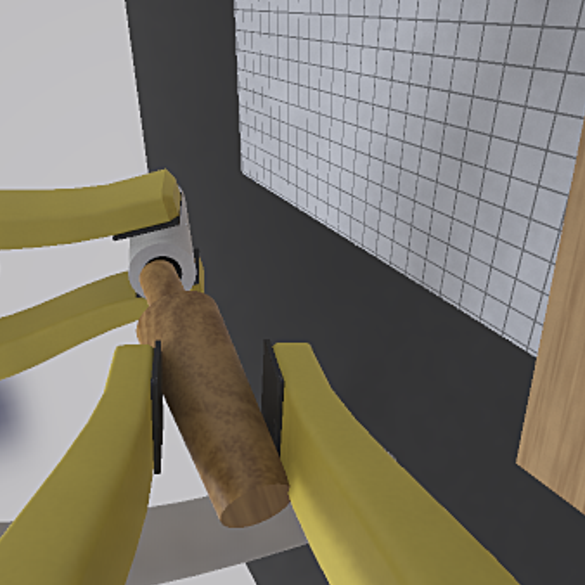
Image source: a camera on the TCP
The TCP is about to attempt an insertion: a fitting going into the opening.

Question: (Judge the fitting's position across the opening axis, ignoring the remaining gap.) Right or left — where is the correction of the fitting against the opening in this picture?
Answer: Right
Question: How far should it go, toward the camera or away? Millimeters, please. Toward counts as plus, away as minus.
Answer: -3 mm
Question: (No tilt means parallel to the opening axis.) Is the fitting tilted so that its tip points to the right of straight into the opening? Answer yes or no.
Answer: no
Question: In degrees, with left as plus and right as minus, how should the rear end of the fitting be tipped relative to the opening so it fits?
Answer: +14°
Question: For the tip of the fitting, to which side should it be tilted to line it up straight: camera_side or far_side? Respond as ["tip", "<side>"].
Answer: ["tip", "far_side"]
